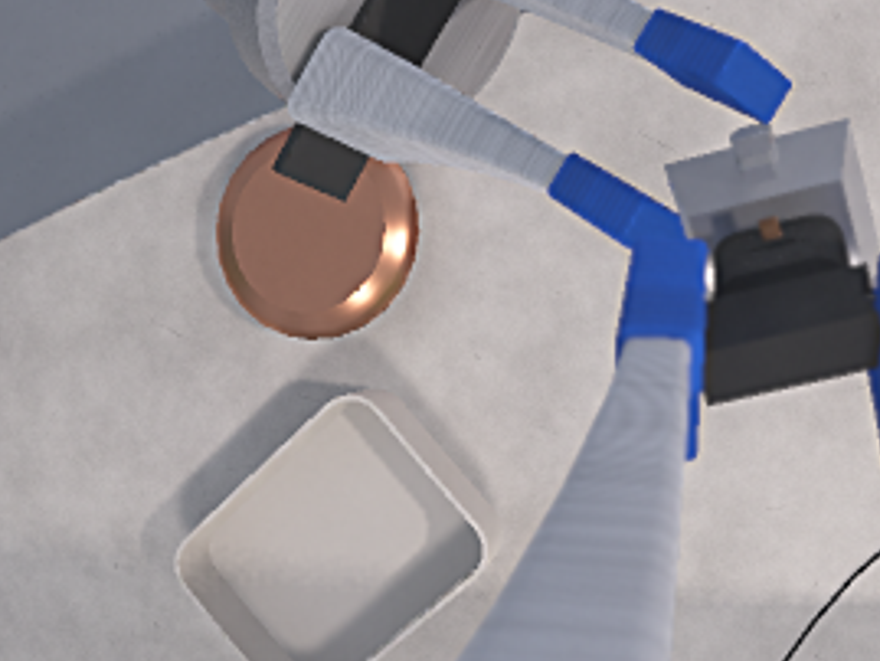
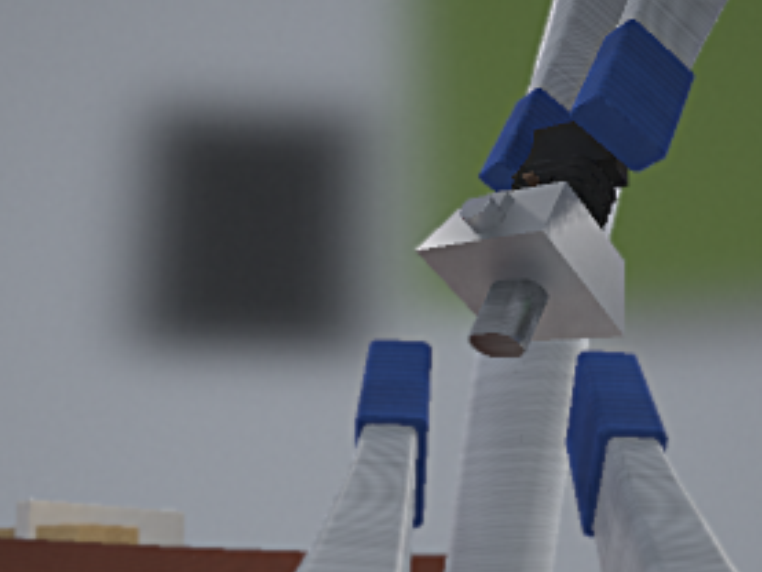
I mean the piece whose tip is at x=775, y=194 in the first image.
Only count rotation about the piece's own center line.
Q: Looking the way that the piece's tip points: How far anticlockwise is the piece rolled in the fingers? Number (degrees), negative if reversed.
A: 18

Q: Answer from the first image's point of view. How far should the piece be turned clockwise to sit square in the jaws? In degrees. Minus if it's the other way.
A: 18

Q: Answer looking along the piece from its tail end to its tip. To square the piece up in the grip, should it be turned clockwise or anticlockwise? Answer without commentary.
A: clockwise
